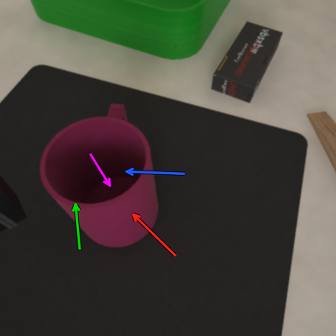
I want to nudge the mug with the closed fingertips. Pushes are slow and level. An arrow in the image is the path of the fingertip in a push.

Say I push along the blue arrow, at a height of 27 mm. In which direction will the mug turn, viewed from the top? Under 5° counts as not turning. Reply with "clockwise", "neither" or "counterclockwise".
counterclockwise
